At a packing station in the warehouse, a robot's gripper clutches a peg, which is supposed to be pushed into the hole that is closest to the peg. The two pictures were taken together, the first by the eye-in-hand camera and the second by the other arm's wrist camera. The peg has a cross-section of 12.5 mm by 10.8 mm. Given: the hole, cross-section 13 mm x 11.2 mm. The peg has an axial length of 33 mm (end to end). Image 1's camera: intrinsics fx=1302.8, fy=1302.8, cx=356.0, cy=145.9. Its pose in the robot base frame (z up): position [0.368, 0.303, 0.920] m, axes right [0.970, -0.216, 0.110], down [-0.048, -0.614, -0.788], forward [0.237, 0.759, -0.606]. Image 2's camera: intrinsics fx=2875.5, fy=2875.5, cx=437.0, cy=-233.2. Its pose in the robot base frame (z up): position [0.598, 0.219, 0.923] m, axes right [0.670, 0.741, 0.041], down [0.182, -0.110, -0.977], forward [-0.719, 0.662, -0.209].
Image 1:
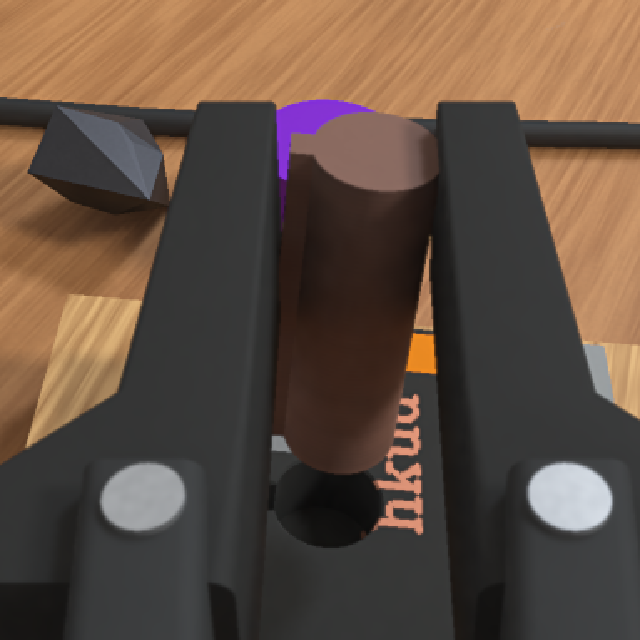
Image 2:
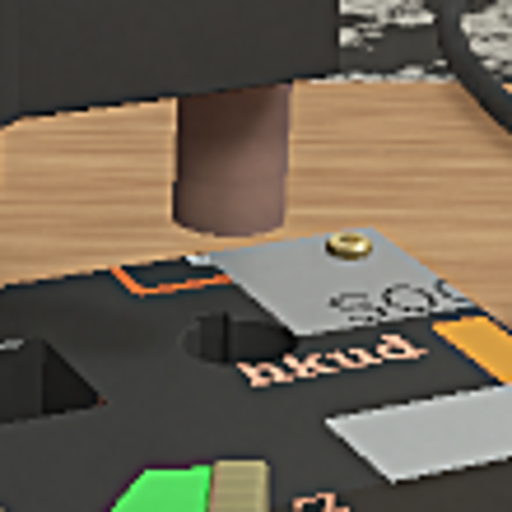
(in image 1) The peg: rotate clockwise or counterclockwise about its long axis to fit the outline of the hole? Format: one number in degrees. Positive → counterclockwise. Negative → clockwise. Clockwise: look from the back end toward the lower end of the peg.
-0.9
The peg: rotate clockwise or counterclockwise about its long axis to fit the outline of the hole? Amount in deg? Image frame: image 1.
0.9° clockwise
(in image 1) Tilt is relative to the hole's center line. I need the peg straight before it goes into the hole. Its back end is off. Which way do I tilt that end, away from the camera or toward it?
Toward the camera.
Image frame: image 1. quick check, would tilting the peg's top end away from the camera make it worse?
yes
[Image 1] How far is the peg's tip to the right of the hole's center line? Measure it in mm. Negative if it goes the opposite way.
0.0
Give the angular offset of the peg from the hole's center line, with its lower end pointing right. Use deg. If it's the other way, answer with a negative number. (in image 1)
0.4
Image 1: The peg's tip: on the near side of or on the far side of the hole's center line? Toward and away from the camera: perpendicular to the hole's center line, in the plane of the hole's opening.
Near side
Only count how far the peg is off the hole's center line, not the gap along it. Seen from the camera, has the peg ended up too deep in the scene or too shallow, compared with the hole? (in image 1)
Too shallow
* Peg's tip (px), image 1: (338, 429)
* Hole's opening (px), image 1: (327, 500)
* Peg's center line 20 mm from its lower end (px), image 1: (360, 273)
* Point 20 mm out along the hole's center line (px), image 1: (348, 367)
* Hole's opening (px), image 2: (239, 341)
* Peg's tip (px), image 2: (228, 217)
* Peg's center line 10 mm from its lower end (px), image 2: (233, 117)
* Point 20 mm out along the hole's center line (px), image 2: (244, 144)
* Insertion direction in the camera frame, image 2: [-0.04, 0.98, 0.21]
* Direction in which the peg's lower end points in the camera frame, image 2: [-0.06, 0.98, 0.19]
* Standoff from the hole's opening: 12.9 mm
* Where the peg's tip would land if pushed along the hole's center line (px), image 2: (224, 342)
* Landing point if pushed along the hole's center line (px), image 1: (325, 511)
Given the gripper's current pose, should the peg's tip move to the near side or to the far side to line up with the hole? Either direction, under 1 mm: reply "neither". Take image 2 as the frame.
neither
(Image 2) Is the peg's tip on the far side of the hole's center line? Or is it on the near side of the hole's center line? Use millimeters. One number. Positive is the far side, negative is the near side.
-0.5
